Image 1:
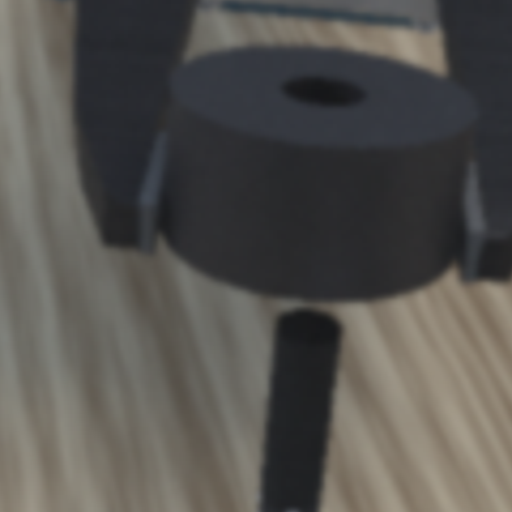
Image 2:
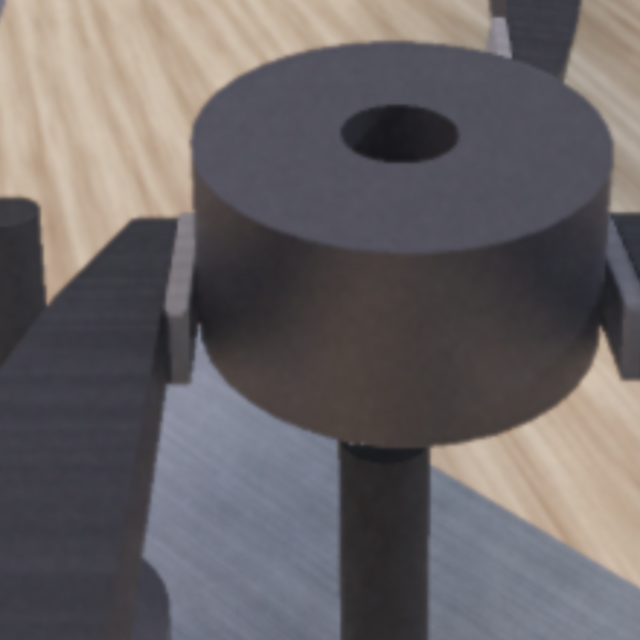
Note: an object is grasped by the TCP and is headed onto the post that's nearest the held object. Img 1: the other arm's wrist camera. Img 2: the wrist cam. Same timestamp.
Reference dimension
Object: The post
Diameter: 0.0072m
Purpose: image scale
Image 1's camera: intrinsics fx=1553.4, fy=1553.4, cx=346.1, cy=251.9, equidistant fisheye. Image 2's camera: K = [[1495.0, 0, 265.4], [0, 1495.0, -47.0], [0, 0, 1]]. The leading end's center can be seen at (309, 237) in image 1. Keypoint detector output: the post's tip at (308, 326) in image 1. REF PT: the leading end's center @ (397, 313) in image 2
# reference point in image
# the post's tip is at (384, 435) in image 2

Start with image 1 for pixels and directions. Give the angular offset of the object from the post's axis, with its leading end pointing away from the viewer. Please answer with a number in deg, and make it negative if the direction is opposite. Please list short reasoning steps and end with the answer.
If it were straight, the object would be seen about 60° from end-on
It's seen about 66° from end-on
Its tail end leans 66 - 60 = 6° away from the viewer, so its leading end points toward the viewer
=> -6
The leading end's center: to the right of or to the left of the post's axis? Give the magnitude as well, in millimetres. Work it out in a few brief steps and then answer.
Leading end at (309, 237), post at (308, 326)
Gap along the axis ≈ 10.7 mm
Pushed straight on, it lands at (299, 325)
Its miss has a component of 9.3 px to the left
Scale that way ≈ 9.55 px/mm
Offset = 9.3 / 9.55 = 1.0 mm
=> Left, 1.0 mm
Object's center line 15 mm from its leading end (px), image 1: (323, 97)
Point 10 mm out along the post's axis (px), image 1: (317, 244)
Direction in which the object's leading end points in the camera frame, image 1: [-0.10, 0.90, 0.41]
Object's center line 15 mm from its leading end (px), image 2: (399, 140)
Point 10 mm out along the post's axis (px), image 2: (384, 321)
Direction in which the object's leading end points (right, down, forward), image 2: [0.02, 0.92, 0.39]
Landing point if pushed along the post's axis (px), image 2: (396, 435)
